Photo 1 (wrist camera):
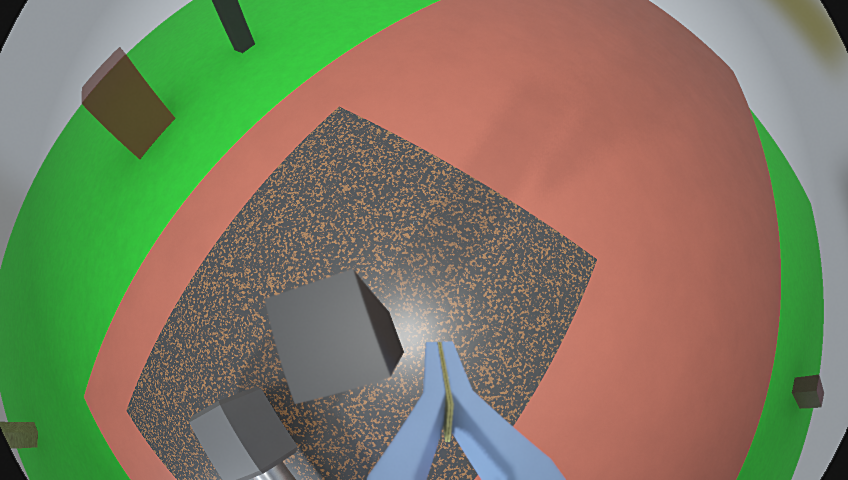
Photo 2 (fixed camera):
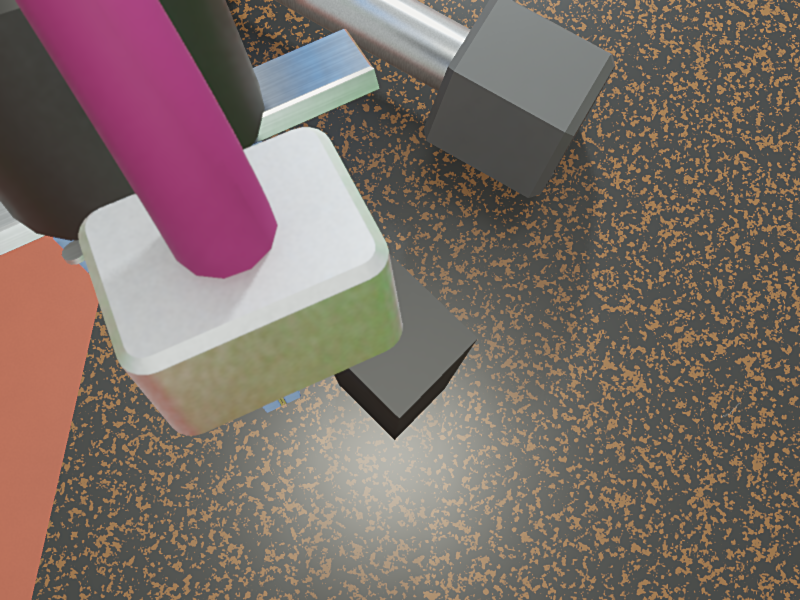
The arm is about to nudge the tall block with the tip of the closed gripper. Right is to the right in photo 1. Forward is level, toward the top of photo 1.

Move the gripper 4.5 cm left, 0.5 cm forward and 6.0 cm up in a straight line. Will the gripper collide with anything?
Yes.
